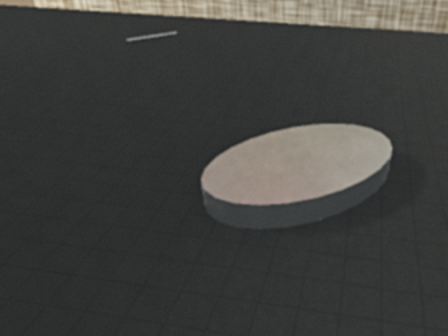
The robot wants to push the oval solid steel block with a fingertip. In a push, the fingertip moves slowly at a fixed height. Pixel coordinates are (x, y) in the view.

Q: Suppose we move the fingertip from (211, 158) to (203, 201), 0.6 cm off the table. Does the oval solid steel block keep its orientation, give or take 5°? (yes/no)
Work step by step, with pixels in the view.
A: In the view, it goes mostly down.
The center of mass is at (302, 169).
The push's line passes left of the center of mass.
Pushing down, left of the center of mass, turns it counterclockwise.
Answer: no
